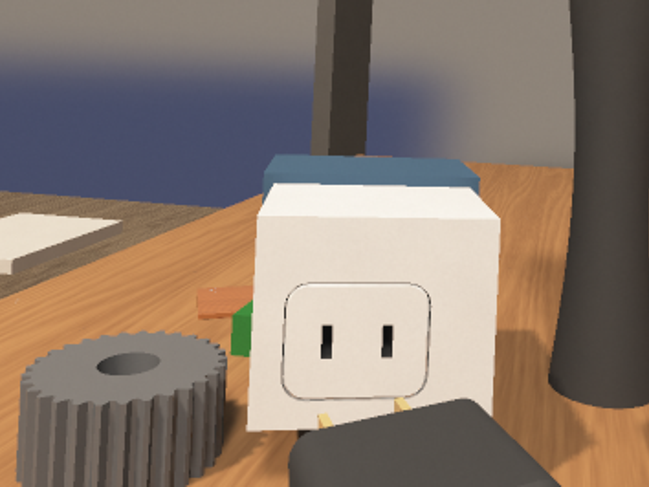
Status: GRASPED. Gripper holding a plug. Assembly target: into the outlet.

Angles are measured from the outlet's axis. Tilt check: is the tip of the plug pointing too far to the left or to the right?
left
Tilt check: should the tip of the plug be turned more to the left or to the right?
right
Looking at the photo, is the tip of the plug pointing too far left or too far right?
It's pointing too far left.
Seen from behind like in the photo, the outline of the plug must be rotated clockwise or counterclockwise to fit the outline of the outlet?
clockwise
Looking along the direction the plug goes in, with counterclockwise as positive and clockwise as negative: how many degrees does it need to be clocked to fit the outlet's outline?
-4.9°
